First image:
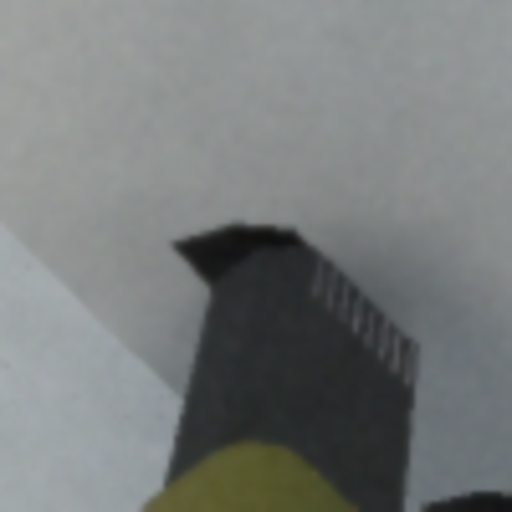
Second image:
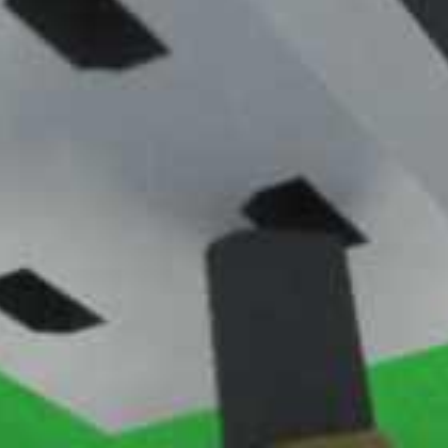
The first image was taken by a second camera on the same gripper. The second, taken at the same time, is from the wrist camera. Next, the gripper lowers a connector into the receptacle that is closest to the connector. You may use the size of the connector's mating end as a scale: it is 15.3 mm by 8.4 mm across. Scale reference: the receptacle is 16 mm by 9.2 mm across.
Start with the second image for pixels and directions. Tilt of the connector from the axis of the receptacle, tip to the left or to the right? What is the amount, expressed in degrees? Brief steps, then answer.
Tip at (266, 241)
10 mm back along its center line: (280, 351)
If it were straight, that would be at (266, 345)
The difference has a component of 13.5 px to the right
At about 10.02 px/mm, that's 13.5 / 10.02 = 1.3 mm
Its tail end leans asin(1.3 / 10) = 7° that way, so its tip points to the left
Answer: Left, 7 deg
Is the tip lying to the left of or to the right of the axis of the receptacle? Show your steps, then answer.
Tip at (266, 241), receptacle at (300, 221)
Gap along the axis ≈ 2.3 mm
Pushed straight in, it lands at (266, 220)
Its miss has a component of 33.9 px to the left
Scale that way ≈ 9.16 px/mm
Offset = 33.9 / 9.16 = 3.7 mm
Answer: Left
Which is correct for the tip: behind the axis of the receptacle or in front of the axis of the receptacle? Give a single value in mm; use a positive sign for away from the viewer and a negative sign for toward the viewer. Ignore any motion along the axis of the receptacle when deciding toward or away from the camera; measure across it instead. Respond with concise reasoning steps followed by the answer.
The second image: tip at (266, 241), receptacle at (300, 221)
The first image: tip at (326, 322), receptacle at (276, 285)
Let g be the gap along the axis, d the offset away from the second image's camera, and s the offset to the right in the second image
s ≈ -3.7 mm
In the second image it looks 1.7 mm out along the axis: 0.89 g + 0.46 d + 0.01 s = 1.7
In the first image it looks 2.2 mm out along the axis: 0.87 g - 0.5 d + 0.01 s = 2.2
Solving: g = 2.2 mm, d = -0.6 mm
Answer: -0.6
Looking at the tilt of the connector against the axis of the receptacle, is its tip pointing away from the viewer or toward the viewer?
Toward
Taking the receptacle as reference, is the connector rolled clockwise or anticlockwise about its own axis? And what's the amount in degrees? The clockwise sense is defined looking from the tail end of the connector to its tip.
Anticlockwise, 18 deg
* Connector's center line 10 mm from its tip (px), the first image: (306, 448)
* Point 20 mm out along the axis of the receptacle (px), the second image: (306, 438)
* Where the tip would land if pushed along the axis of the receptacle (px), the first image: (326, 291)
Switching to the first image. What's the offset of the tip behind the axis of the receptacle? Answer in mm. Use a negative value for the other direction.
0.5
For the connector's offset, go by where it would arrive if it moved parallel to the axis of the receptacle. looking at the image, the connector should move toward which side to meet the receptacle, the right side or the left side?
the left side
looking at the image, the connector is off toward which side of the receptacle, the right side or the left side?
the right side
